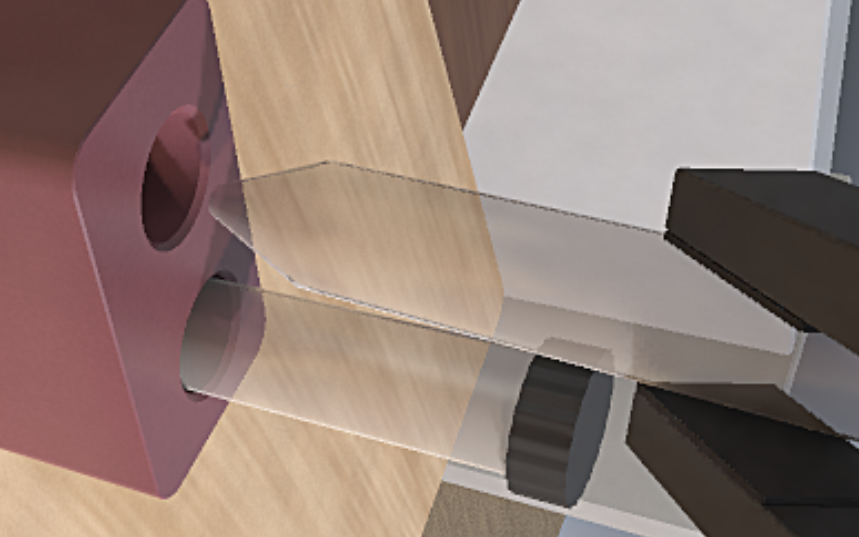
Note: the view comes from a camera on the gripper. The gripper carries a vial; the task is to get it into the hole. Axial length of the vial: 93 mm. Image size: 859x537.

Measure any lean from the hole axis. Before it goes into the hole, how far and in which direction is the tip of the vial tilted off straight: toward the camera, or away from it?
6.7° away from the camera
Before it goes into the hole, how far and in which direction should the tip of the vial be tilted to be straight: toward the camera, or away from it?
6.7° toward the camera
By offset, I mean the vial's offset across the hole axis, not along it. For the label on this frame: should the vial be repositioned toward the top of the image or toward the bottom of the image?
Top
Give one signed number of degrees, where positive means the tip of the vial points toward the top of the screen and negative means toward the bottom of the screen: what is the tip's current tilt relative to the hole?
2.4
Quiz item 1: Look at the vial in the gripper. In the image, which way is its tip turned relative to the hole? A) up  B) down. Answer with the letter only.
A
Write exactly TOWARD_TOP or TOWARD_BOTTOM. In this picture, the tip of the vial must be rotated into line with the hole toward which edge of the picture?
TOWARD_BOTTOM
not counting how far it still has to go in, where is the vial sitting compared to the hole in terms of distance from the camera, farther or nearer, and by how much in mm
farther, 4.6 mm
